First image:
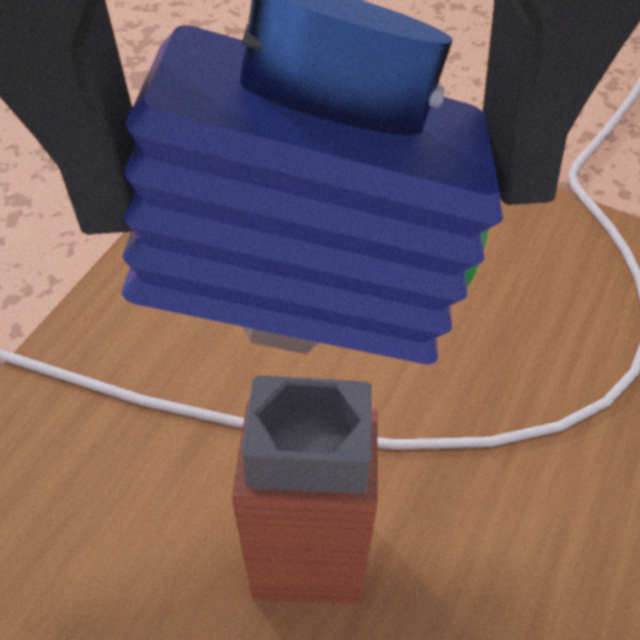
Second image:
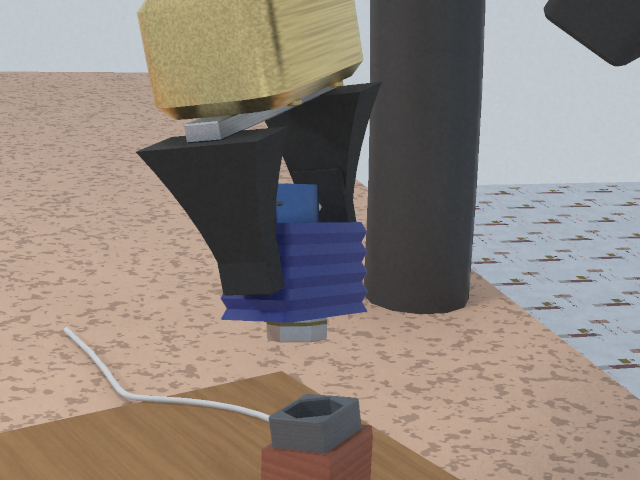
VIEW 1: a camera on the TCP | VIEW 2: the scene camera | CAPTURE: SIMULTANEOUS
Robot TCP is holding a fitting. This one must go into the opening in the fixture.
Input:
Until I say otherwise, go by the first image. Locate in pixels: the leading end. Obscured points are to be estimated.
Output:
(283, 316)
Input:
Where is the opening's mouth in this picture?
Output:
(309, 415)
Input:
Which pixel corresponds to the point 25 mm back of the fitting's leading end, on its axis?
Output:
(311, 200)
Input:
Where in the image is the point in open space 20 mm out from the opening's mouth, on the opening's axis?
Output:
(310, 344)
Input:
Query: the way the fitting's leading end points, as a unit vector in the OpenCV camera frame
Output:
[-0.26, 0.62, 0.74]
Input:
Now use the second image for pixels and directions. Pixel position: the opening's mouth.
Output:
(313, 407)
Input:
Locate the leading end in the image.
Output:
(296, 340)
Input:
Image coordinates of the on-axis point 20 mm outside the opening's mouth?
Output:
(307, 353)
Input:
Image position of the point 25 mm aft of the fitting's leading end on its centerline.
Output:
(296, 268)
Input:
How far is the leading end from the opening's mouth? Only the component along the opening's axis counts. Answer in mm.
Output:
26.3 mm
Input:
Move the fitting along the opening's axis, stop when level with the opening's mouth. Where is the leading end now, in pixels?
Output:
(305, 412)
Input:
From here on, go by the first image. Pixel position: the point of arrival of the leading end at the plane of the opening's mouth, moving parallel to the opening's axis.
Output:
(284, 413)
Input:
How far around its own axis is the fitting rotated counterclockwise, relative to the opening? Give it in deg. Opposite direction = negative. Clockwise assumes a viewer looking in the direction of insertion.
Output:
0.0
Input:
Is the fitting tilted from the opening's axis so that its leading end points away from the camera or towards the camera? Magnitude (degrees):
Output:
1.1° away
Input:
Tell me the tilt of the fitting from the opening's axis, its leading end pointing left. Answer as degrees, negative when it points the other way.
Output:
11.0
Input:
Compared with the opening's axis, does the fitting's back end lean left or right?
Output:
right
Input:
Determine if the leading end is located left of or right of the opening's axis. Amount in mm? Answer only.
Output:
5.2 mm left
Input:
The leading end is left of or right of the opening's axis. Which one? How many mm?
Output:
5.2 mm left
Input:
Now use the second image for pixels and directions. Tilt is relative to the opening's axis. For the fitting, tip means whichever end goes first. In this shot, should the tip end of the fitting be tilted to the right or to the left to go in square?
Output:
It should be tilted to the right.
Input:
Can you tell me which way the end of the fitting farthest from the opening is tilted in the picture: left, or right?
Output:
Right
